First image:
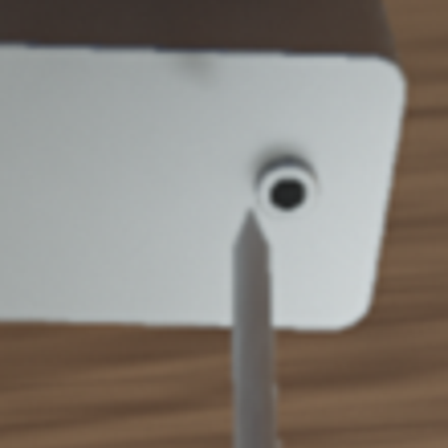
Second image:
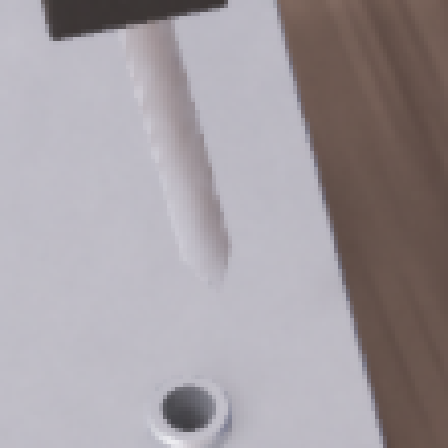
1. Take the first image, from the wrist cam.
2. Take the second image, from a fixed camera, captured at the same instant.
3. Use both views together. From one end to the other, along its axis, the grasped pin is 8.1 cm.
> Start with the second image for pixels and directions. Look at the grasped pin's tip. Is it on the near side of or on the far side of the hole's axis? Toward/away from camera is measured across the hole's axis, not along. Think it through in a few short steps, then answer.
The second image: leading end at (217, 291), hole at (188, 408)
The first image: leading end at (250, 210), hole at (287, 194)
Let g be the gap along the axis, d the offset away from the second image's camera, and s the offset to the right in the second image
s ≈ 2.3 mm
In the second image it looks 10.0 mm out along the axis: 0.55 g + 0.84 d - 0.01 s = 10.0
In the first image it looks 1.1 mm out along the axis: 0.52 g - 0.35 d - 0.78 s = 1.1
Solving: g = 9.4 mm, d = 5.8 mm
Answer: far side

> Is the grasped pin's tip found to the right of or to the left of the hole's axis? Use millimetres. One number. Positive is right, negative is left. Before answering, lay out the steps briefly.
Leading end at (217, 291), hole at (188, 408)
Gap along the axis ≈ 9.4 mm
Pushed straight in, it lands at (216, 352)
Its miss has a component of 26.2 px right
Scale that way ≈ 11.45 px/mm
Offset = 26.2 / 11.45 = 2.3 mm
Answer: +2.3
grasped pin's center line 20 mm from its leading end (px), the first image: (253, 338)
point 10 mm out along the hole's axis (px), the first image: (294, 239)
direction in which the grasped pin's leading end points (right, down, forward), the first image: [0.03, -0.80, 0.60]
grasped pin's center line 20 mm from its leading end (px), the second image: (180, 153)
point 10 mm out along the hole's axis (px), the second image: (189, 343)
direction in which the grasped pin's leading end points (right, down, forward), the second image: [0.11, 0.64, 0.76]
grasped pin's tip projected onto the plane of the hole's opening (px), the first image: (245, 167)

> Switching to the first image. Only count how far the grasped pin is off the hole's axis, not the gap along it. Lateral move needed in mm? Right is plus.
4.5 mm

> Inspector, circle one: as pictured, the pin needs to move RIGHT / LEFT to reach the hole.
Right
